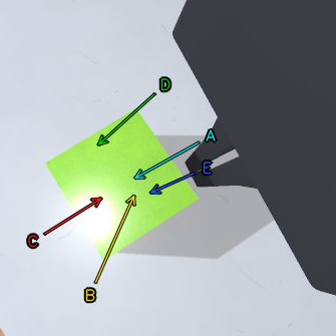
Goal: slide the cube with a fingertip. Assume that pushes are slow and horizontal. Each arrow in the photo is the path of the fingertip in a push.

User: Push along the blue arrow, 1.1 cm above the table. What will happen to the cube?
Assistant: It slides, and turns clockwise by about 10° (seen from above).
